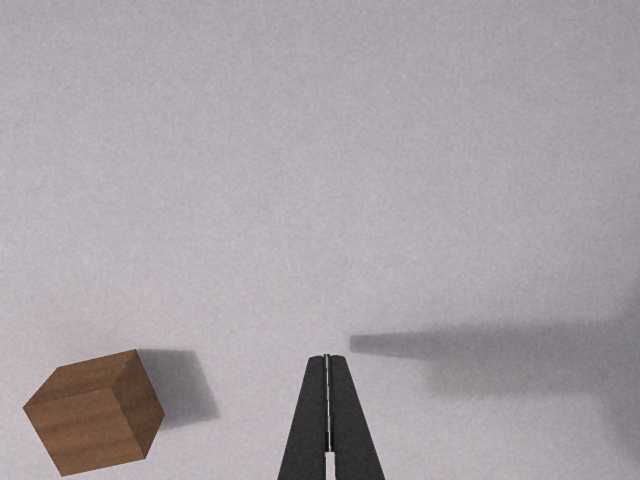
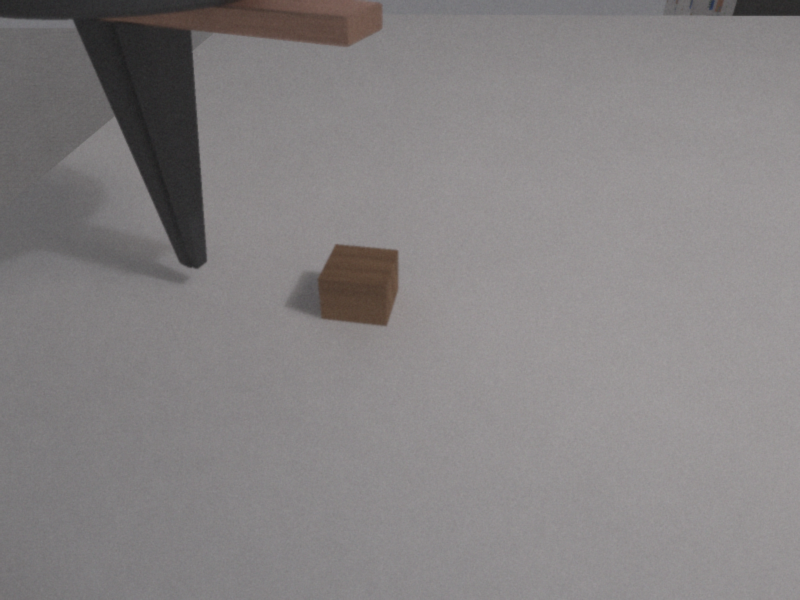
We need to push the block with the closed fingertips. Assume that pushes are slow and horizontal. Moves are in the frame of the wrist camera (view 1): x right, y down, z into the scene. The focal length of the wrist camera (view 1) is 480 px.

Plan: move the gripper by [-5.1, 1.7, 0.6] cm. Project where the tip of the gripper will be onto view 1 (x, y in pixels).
[117, 425]

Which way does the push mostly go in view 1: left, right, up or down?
left

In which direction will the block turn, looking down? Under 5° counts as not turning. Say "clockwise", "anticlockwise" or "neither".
clockwise
